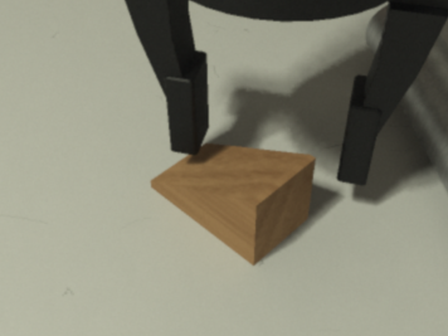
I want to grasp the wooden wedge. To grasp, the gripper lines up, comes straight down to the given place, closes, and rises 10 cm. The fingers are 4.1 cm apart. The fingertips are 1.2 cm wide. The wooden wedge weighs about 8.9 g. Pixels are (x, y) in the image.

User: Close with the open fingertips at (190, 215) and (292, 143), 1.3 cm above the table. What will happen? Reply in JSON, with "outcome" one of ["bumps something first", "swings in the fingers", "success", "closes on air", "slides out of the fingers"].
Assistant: {"outcome": "success"}
